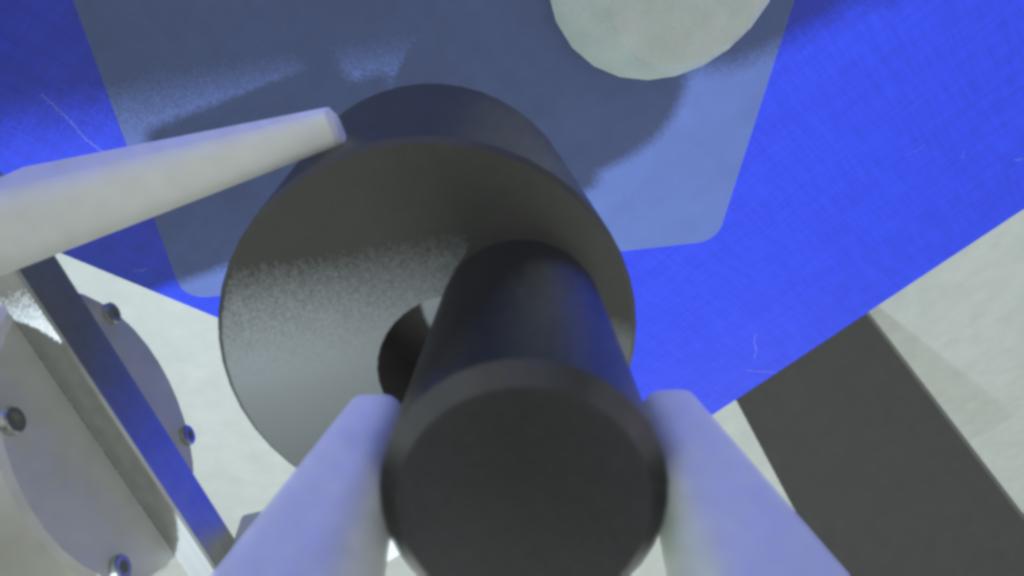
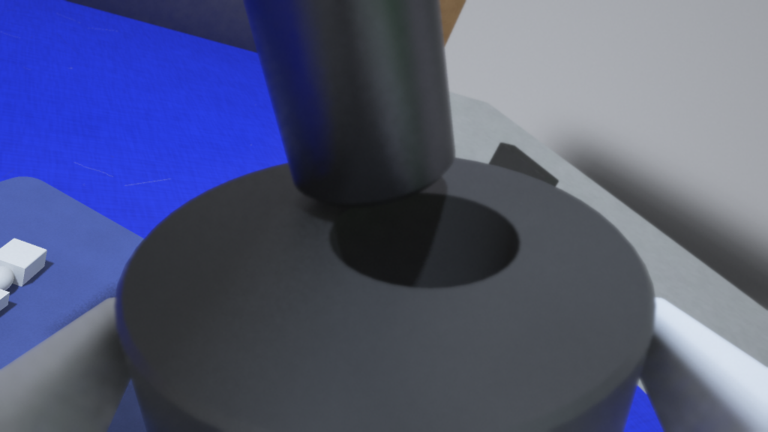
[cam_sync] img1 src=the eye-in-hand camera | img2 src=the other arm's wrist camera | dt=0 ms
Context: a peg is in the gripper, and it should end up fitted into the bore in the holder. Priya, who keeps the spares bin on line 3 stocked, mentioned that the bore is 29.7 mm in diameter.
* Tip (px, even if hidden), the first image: [521, 316]
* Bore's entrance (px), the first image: [457, 368]
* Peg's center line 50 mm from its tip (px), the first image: [523, 448]
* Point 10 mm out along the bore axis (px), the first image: [458, 395]
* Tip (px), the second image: [375, 172]
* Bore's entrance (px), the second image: [423, 233]
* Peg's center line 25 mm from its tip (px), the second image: [348, 27]
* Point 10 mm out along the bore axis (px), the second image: [426, 175]
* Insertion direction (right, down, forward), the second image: [0.00, 0.88, 0.48]
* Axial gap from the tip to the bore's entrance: 4 mm
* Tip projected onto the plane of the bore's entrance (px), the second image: [375, 192]
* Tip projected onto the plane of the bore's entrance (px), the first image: [518, 307]
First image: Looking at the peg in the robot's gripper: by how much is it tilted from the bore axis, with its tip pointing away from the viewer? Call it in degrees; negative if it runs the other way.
+8
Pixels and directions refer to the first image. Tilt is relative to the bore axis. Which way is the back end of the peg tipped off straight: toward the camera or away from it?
The back end is tipped toward the camera.
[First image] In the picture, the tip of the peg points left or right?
right
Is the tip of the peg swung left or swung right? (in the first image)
It's swung right.
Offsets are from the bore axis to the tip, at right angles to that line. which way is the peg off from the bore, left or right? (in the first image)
right
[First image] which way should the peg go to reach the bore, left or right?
left
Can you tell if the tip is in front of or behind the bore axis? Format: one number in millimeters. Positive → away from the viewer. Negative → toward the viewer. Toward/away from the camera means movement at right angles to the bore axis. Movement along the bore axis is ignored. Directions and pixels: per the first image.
-11
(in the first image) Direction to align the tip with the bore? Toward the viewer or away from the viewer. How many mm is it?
Away, 11 mm
